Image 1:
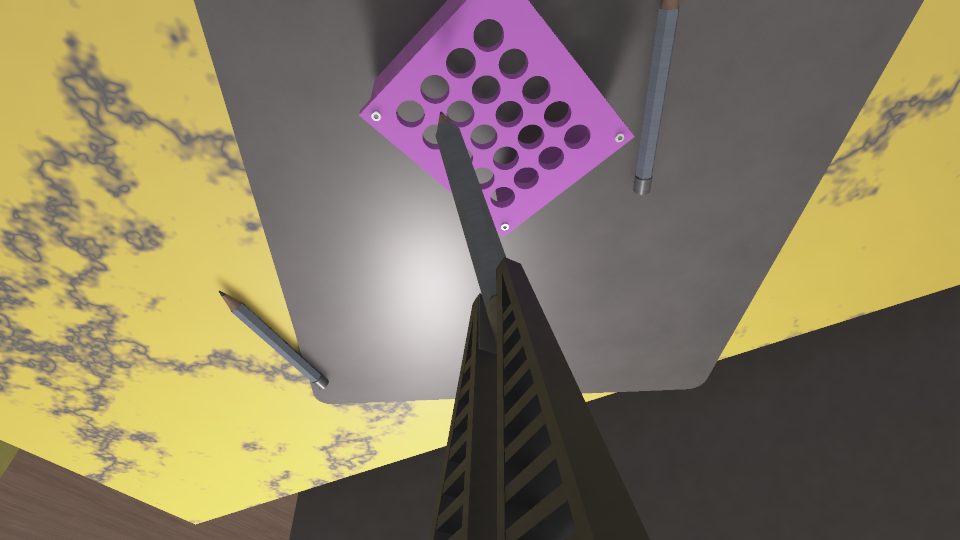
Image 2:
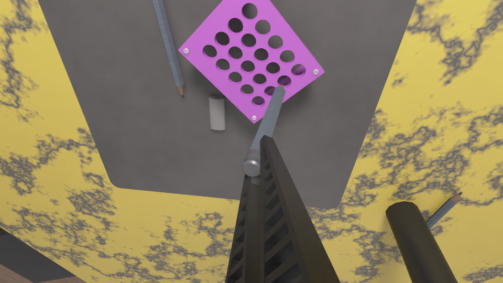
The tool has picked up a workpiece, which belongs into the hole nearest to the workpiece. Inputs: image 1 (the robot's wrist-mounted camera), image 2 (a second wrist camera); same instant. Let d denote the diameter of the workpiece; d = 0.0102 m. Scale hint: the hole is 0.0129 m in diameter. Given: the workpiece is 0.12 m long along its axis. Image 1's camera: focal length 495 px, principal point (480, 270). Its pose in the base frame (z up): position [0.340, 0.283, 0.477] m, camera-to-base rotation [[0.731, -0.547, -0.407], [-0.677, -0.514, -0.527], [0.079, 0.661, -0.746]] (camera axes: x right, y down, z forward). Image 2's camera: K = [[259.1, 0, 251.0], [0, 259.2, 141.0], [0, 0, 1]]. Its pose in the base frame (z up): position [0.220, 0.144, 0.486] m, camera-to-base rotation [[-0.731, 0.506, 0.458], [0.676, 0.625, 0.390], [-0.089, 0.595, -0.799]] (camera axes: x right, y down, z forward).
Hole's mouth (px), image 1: (435, 89)
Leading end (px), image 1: (441, 112)
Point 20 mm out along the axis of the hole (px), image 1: (435, 108)
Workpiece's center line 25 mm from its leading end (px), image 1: (451, 143)
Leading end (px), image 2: (282, 84)
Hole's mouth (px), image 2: (284, 82)
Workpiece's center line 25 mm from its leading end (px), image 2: (278, 95)
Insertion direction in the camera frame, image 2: [0.09, -0.59, 0.80]
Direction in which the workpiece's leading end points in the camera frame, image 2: [0.22, -0.52, 0.82]
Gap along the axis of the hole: 15.1 mm
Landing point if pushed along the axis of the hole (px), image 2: (282, 77)
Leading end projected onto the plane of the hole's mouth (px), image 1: (440, 98)

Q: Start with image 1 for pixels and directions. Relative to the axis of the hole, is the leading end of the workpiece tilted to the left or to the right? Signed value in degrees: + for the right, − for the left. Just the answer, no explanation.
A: -8

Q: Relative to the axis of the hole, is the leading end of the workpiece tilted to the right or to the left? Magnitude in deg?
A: 8° left

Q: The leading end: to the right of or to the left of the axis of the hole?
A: Right

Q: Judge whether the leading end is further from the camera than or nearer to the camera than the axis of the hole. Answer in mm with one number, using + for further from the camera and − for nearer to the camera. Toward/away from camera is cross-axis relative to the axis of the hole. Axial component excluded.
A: 4.0

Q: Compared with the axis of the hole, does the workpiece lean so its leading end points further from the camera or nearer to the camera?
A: Nearer

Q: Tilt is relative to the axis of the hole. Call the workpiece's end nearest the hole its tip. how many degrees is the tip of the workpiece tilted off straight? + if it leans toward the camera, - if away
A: +4°
